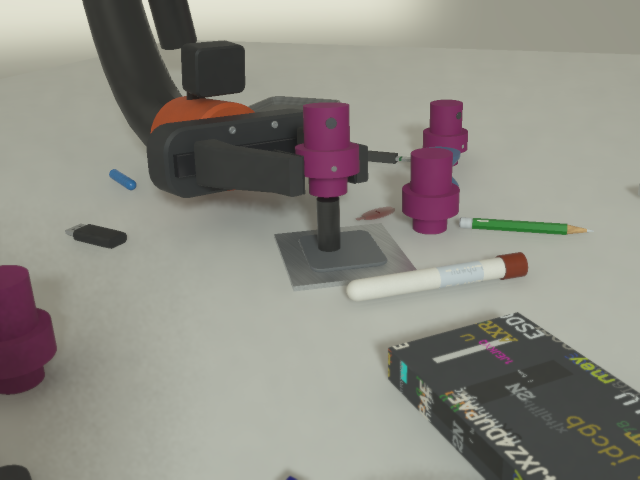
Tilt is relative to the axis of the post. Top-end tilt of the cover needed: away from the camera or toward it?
The top end needs tilting 5° toward the camera.

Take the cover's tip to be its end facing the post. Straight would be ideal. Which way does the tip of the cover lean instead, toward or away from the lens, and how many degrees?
Toward the lens, 5°
